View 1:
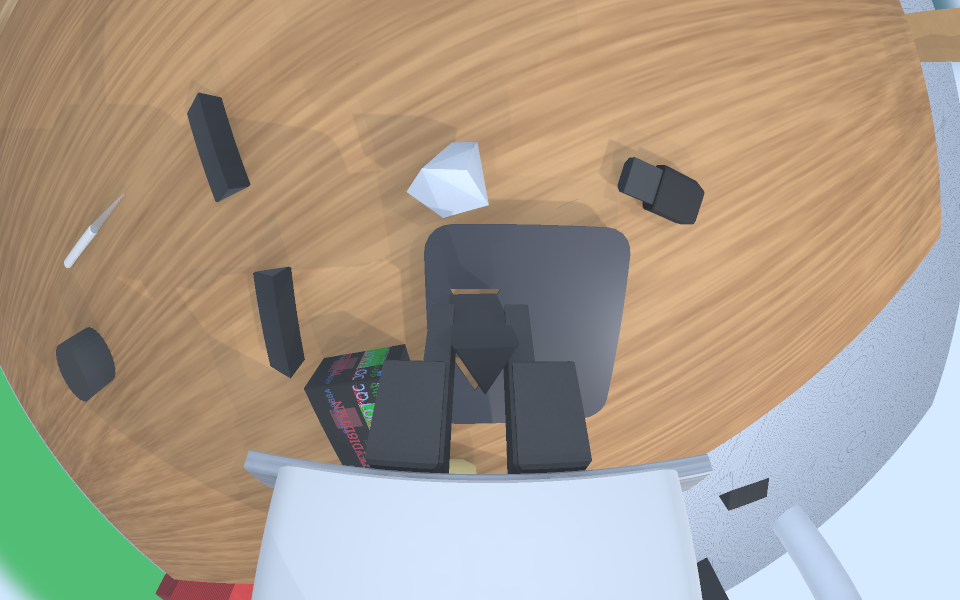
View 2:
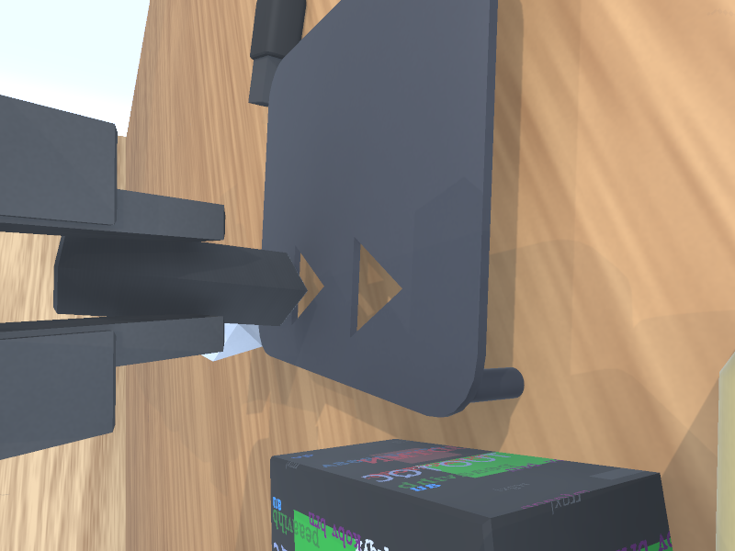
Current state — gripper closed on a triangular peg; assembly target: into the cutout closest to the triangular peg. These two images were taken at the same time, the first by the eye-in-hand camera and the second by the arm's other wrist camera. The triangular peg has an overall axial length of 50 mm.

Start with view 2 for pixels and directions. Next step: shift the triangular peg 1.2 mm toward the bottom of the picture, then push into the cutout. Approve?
Not yet. That move goes the wrong way. Tilt the triangular peg's tail end 3 degrees toward the bottom of the picture and 2 degrees toward the viewer, pivoting on its leading end. Shift the triangular peg 1.2 mm toward the top of the picture. Then slide it straight in.
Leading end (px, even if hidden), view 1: (472, 306)
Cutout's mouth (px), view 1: (475, 303)
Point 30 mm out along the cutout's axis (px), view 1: (478, 334)
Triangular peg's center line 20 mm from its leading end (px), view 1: (476, 324)
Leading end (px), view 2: (293, 290)
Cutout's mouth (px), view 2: (302, 285)
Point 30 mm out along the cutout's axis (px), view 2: (175, 280)
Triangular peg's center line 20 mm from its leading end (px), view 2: (210, 282)
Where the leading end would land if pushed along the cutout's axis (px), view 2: (303, 290)
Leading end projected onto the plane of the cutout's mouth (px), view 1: (472, 304)
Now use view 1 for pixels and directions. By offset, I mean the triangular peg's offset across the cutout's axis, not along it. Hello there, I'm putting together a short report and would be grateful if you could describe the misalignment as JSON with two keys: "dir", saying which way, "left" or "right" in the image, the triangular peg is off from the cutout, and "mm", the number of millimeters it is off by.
{"dir": "left", "mm": 1.2}
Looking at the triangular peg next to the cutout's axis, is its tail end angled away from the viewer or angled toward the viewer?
Toward
